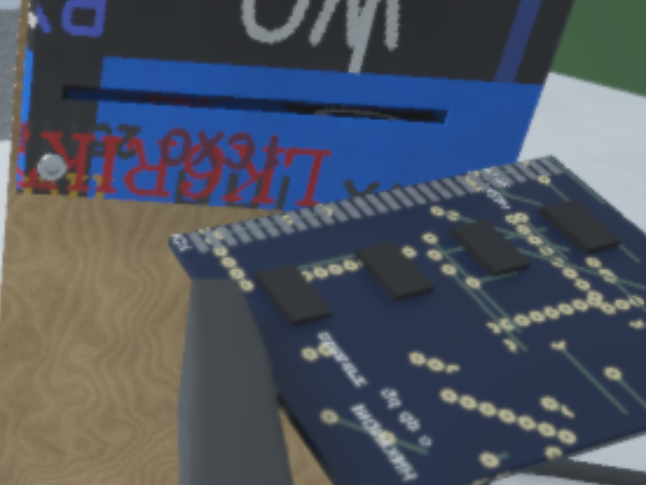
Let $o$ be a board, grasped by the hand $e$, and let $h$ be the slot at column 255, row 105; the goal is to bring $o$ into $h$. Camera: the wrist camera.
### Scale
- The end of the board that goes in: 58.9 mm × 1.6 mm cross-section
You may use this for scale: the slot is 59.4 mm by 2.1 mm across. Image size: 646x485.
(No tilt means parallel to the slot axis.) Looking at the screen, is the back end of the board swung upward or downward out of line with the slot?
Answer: downward
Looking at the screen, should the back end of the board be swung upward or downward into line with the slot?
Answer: upward
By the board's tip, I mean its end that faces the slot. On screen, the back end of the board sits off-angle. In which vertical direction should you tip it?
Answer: Up
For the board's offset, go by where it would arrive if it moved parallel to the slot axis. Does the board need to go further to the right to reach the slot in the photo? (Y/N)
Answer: N
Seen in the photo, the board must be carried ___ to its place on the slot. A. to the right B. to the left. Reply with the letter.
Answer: B
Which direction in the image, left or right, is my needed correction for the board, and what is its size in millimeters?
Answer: Left, 10 mm
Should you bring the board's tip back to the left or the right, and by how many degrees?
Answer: The right, 21°
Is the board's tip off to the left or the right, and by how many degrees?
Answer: The left, 21°
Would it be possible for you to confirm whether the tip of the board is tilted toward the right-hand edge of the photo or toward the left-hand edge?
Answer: It is tilted toward the left-hand edge.
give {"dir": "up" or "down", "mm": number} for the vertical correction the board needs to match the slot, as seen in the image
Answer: {"dir": "up", "mm": 4}
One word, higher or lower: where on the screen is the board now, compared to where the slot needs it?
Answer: lower
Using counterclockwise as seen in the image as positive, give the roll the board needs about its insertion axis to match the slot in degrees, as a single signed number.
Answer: -4
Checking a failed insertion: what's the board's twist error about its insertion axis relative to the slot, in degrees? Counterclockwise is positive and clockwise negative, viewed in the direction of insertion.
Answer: 4°
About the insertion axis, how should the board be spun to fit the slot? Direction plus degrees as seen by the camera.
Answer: CW 4°
